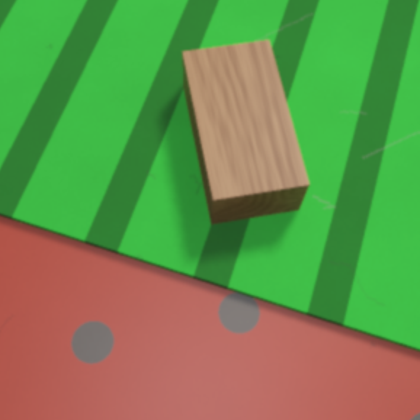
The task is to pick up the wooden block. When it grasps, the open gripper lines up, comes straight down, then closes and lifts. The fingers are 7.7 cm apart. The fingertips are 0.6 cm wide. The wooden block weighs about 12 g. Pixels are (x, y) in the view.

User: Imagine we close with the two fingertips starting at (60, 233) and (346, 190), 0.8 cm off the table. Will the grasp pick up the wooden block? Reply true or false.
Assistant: false
